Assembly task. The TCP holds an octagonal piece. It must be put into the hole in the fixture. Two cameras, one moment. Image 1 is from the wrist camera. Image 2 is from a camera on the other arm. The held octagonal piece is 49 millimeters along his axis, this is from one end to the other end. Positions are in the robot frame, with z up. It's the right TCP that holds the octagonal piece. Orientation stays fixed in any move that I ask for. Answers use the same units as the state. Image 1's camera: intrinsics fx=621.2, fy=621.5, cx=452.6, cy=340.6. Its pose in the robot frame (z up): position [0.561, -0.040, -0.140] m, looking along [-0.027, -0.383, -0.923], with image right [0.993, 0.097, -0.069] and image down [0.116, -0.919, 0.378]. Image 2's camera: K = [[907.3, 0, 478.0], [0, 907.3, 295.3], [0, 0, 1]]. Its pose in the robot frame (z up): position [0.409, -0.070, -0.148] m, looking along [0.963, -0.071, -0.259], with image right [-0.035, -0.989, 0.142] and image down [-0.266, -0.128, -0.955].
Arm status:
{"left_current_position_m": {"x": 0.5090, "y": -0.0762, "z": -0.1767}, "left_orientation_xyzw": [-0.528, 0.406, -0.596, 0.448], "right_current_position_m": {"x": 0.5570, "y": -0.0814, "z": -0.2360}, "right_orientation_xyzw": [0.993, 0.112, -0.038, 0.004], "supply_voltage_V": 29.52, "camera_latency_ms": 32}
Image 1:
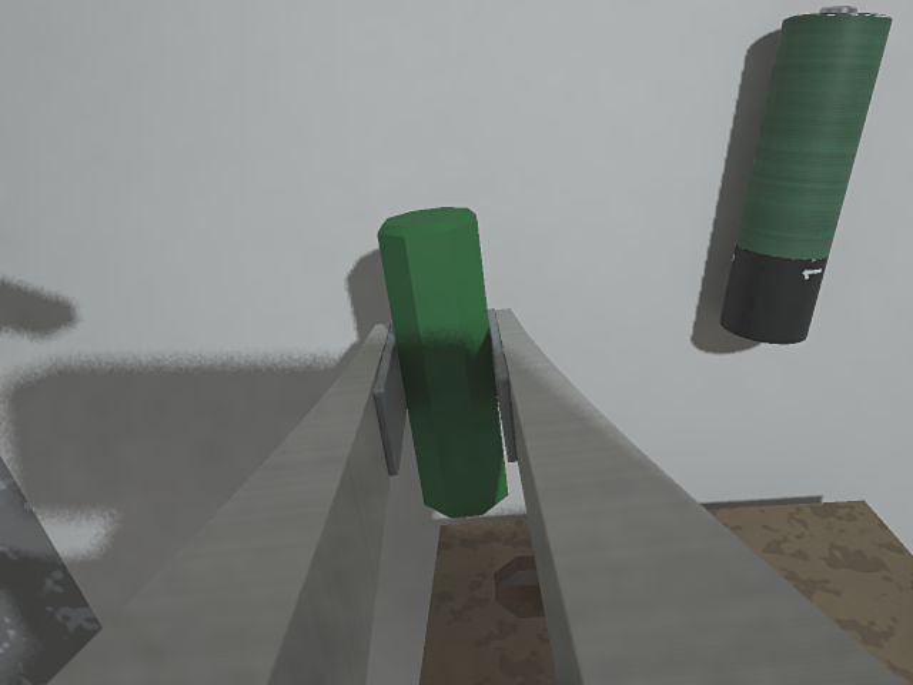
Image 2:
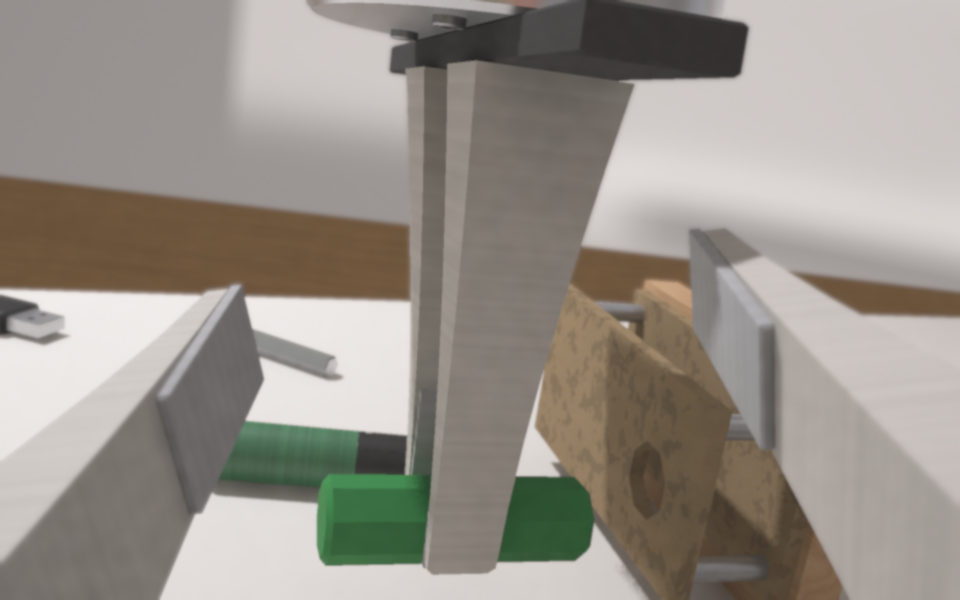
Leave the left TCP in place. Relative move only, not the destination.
{"x": 0.0000, "y": 0.0000, "z": 0.0000}
